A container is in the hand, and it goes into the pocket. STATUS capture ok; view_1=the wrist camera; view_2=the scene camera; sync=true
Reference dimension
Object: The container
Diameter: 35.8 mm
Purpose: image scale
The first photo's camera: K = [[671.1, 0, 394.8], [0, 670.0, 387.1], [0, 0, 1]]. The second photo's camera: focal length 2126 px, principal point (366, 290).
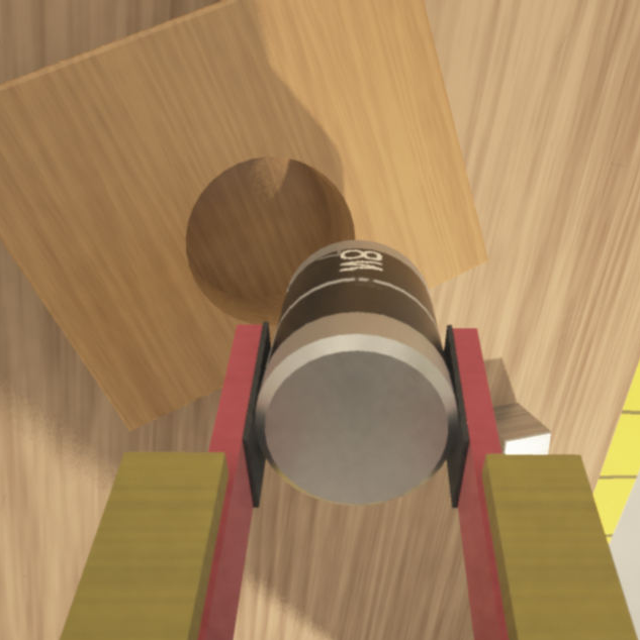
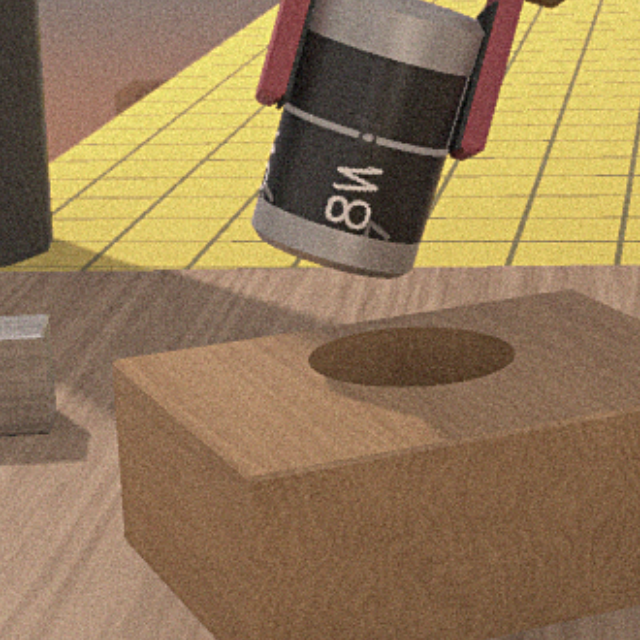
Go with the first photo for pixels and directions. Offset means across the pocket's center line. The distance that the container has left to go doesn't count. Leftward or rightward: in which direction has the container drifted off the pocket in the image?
Rightward

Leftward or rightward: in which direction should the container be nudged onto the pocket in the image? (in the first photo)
Leftward

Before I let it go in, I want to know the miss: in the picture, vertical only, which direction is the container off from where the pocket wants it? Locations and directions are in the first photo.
Down

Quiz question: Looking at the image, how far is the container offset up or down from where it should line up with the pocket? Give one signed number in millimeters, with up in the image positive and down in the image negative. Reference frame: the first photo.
-12.2 mm

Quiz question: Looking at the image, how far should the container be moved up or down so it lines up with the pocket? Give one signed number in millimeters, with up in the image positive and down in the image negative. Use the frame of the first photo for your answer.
+12.2 mm

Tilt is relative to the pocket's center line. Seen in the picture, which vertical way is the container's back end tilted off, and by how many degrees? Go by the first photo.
Down, 2.0°

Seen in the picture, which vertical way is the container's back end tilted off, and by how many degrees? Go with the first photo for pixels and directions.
Down, 2.0°

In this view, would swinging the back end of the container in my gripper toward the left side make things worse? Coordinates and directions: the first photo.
Yes

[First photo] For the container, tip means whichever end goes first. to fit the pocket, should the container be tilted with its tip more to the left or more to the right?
left

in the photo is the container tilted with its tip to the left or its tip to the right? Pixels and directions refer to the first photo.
right
